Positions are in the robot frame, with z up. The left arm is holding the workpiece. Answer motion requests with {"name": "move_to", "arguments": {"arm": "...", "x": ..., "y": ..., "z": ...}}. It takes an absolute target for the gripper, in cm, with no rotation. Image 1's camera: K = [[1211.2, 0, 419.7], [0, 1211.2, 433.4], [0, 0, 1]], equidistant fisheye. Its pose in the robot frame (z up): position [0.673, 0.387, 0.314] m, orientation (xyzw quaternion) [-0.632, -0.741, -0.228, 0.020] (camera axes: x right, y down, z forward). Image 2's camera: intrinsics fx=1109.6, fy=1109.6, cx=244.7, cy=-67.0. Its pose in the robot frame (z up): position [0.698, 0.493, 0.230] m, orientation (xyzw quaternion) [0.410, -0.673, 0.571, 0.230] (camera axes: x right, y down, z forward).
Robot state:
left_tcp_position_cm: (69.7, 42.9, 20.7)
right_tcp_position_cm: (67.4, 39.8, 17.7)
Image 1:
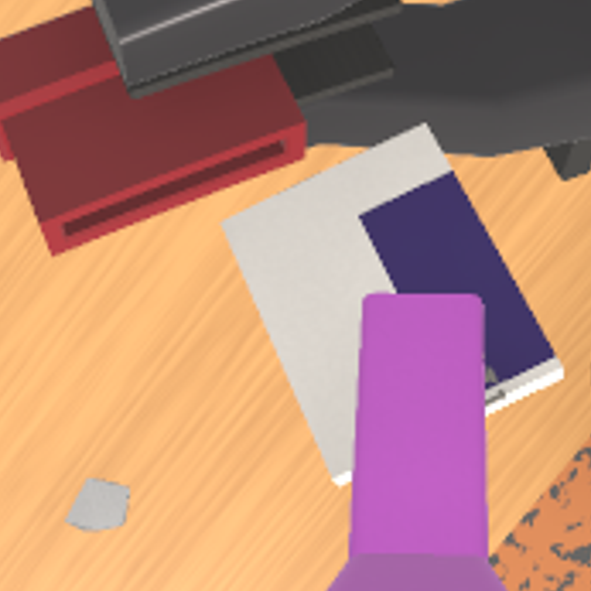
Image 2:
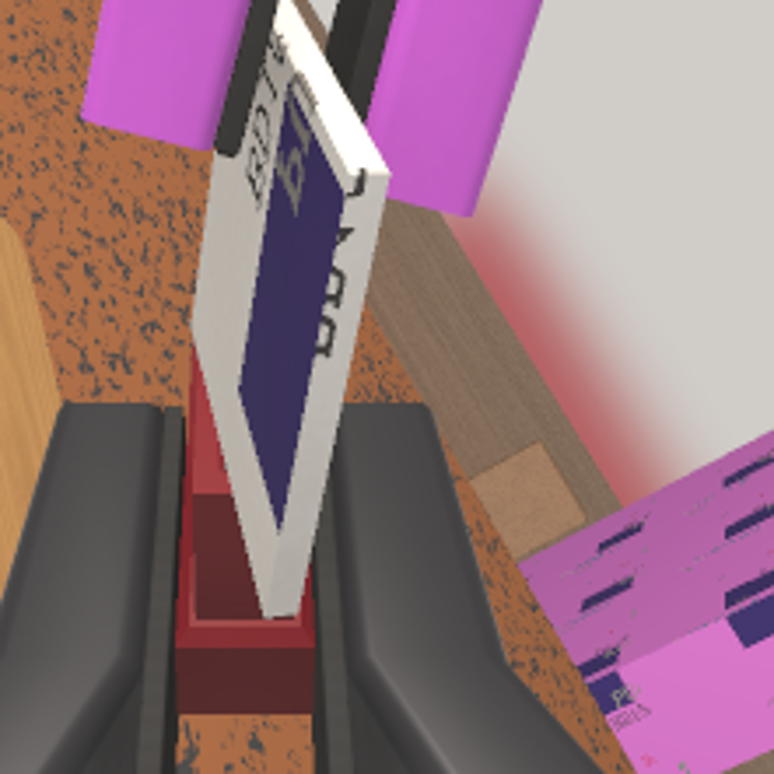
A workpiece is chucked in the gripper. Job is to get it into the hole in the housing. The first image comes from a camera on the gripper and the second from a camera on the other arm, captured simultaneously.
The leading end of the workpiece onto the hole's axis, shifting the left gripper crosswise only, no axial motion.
{"name": "move_to", "arguments": {"arm": "left", "x": 70.4, "y": 41.6, "z": 20.8}}
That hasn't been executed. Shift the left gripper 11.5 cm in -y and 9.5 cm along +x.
{"name": "move_to", "arguments": {"arm": "left", "x": 79.2, "y": 31.4, "z": 20.7}}
